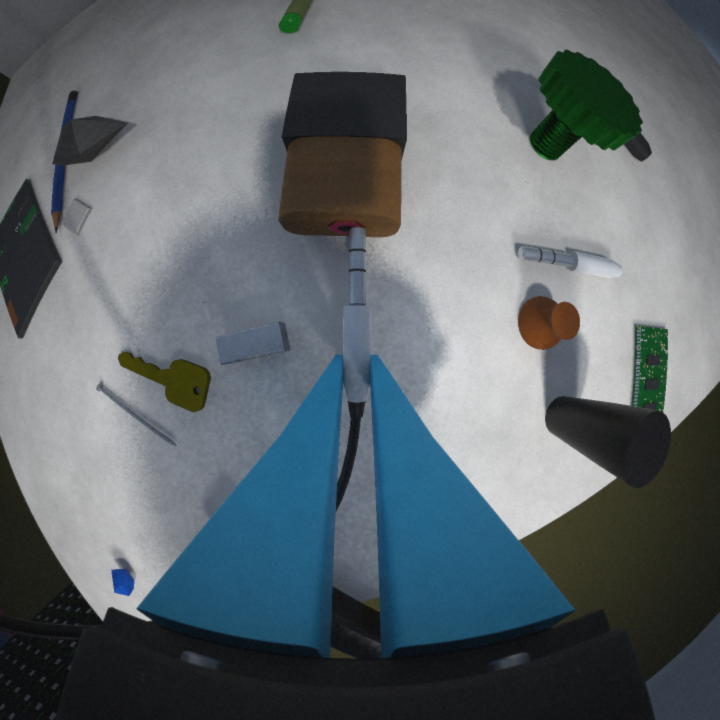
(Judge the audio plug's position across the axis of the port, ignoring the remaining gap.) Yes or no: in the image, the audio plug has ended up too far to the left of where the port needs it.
No

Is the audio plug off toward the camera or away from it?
toward

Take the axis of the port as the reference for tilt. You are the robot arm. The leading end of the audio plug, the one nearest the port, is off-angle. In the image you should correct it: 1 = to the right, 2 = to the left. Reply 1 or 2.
1
